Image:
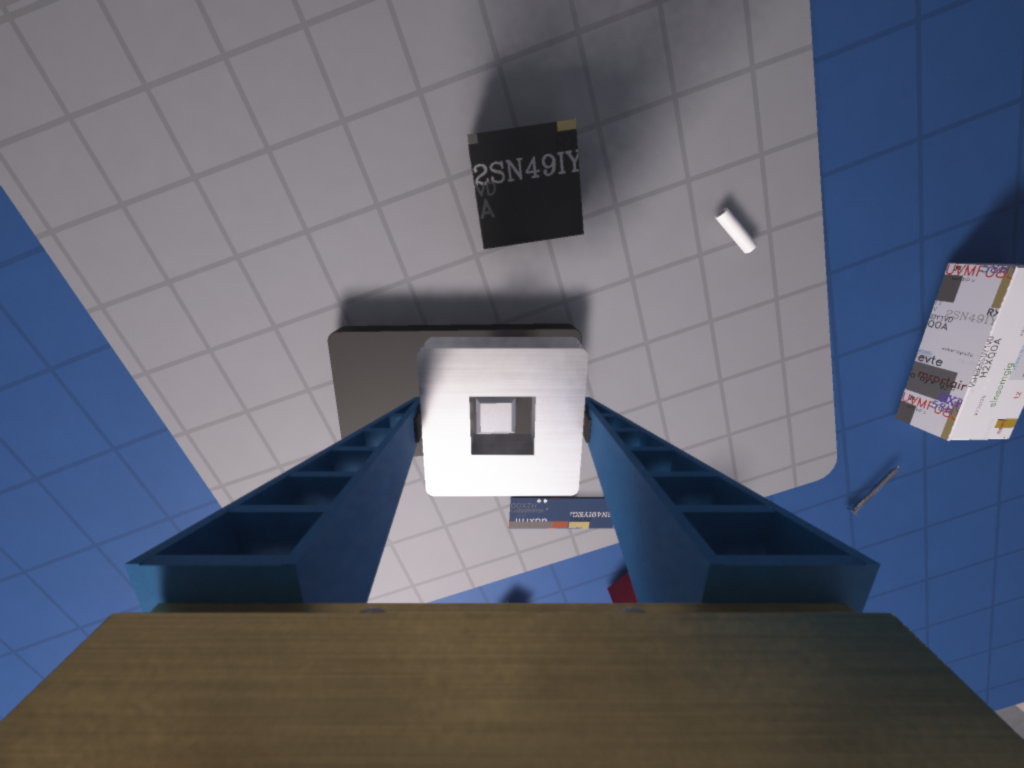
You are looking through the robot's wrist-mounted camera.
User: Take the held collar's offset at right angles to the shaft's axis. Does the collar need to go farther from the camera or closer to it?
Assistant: Farther from the camera, by 19.0 mm.
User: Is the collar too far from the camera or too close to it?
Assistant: Too close to the camera, by 19.0 mm.
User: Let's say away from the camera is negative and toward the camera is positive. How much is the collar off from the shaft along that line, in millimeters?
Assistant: +19.0 mm
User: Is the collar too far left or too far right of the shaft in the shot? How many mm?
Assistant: Right, 3.2 mm
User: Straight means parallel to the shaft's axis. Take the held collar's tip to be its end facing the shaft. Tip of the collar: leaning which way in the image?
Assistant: Right
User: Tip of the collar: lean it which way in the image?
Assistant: Left
